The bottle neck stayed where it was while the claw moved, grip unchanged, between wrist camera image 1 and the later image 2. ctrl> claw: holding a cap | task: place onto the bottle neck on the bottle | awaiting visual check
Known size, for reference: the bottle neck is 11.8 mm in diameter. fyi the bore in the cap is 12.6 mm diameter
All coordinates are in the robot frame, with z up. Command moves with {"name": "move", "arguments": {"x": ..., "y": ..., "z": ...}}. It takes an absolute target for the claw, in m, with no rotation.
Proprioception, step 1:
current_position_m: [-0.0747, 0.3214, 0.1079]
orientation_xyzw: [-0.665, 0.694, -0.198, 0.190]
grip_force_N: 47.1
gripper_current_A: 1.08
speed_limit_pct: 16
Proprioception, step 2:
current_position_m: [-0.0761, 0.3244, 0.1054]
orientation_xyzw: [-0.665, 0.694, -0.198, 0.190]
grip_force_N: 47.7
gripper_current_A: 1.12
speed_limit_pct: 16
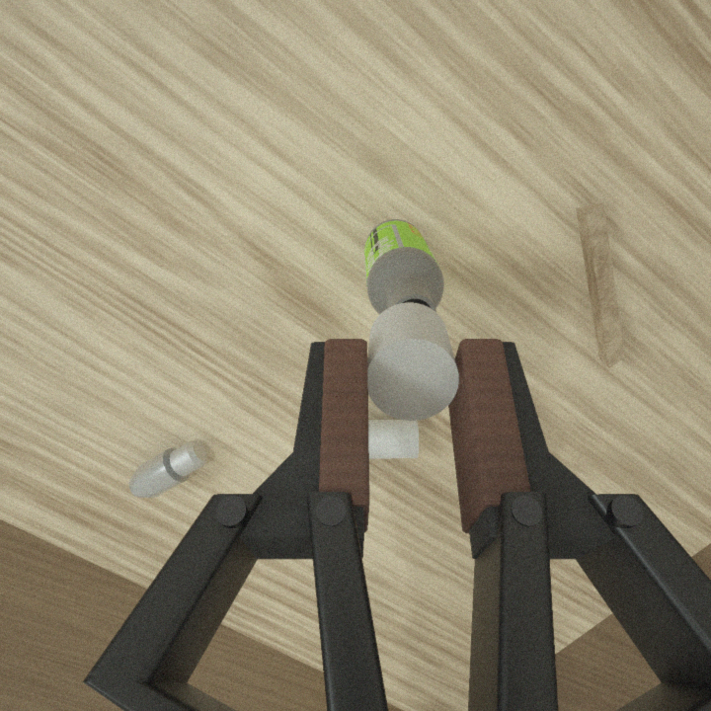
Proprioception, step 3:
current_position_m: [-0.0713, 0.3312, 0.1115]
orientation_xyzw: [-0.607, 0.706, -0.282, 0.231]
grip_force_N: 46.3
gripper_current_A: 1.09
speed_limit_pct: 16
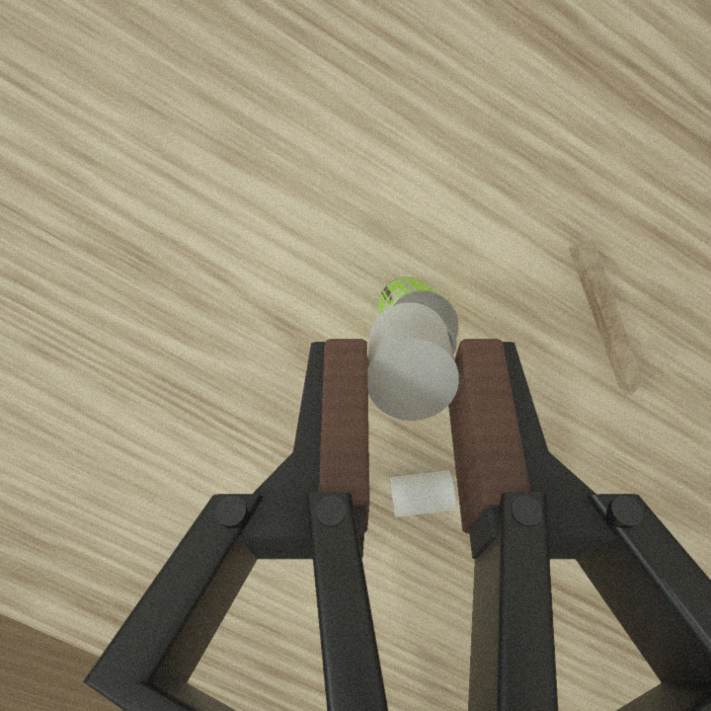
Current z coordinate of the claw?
0.1115
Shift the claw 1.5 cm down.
{"name": "move", "arguments": {"x": -0.0713, "y": 0.3312, "z": 0.0965}}
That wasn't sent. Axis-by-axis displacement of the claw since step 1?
[0.0034, 0.0098, 0.0036]
